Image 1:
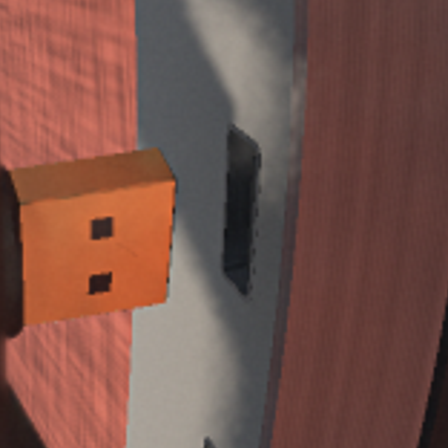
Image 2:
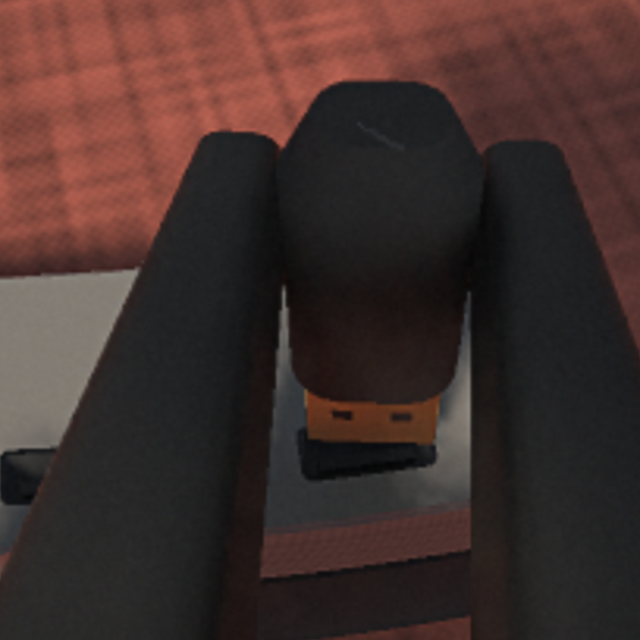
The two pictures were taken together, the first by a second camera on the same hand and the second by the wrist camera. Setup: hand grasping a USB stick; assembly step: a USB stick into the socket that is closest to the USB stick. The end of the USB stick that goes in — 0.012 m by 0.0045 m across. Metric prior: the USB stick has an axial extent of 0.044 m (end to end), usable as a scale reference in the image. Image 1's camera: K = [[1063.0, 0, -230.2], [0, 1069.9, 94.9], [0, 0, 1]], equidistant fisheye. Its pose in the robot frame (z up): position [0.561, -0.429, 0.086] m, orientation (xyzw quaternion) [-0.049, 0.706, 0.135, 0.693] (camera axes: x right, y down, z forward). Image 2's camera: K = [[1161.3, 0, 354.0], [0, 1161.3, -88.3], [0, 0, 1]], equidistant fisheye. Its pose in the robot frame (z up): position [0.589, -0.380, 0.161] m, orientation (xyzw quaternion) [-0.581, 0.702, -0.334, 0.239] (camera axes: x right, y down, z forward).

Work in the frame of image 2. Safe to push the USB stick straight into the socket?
No. Swing the USB stick's tail end 3° right and 3° closer to the camera, pivoting on its tip. Twist it 12° counterclockwise, as seen from its tail end. Then push it straight in.
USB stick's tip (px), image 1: x=164, y=226
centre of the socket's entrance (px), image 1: x=239, y=214
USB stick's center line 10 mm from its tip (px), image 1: x=38, y=246
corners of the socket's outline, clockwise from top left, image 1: x=229, y=127, x=258, y=150, x=248, y=299, x=222, y=270
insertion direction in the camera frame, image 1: [0.99, -0.12, 0.00]
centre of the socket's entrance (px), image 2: x=366, y=447
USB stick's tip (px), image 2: x=371, y=422
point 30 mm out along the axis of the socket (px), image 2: x=389, y=305
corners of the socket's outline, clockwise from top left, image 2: x=300, y=432, x=423, y=416, x=433, y=460, x=307, y=477
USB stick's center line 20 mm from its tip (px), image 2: x=375, y=312
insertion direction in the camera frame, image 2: [-0.05, 0.75, 0.66]
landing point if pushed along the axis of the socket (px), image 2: x=367, y=447
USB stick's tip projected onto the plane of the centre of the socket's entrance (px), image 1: x=240, y=213
